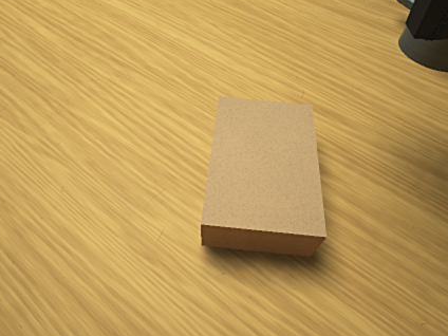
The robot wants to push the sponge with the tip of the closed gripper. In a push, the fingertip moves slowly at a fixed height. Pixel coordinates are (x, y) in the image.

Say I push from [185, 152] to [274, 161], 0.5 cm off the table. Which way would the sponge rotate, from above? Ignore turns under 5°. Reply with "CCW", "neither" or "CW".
CW
